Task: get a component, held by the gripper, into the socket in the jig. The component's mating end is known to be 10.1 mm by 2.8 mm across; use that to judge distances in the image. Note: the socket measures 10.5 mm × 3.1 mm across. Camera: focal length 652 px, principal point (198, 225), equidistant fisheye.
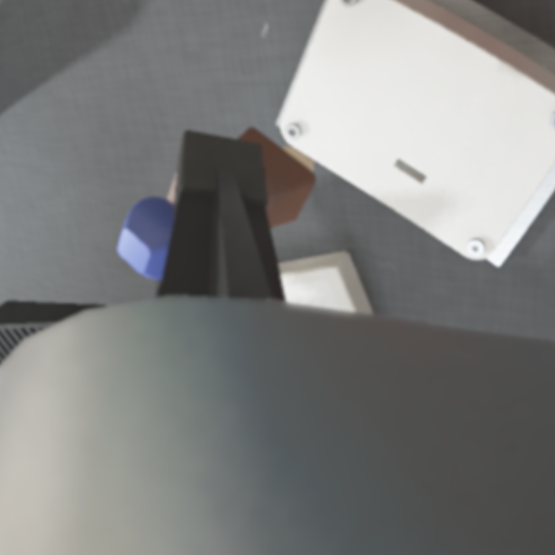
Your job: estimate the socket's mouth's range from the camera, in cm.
19.7 cm

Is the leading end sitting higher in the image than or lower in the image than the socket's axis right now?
higher

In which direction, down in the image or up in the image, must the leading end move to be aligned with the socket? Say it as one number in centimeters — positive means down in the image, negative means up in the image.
0.86

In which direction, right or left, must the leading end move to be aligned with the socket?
right

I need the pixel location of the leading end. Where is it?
(304, 156)

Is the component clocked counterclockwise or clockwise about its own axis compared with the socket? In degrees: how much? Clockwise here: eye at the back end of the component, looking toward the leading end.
clockwise, 2°

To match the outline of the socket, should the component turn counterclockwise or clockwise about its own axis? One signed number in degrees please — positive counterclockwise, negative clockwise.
2

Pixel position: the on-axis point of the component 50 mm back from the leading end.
(181, 224)

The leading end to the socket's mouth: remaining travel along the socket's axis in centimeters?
2.64 cm

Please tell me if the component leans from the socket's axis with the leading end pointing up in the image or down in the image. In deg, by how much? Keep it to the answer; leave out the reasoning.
down, 3°

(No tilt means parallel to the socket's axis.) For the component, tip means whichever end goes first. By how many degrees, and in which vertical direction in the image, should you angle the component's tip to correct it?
3° up

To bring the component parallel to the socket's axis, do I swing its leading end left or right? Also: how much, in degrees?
left, 7°

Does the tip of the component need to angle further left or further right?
Further left

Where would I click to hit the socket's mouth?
(410, 171)

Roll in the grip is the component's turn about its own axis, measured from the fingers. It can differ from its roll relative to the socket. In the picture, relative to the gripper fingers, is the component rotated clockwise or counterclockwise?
It's rotated clockwise.

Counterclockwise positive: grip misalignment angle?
-6°

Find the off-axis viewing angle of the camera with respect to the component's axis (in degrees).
37°

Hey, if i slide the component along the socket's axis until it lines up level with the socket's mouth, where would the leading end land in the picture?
(340, 125)

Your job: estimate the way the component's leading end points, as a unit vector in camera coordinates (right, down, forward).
[0.65, -0.37, 0.67]
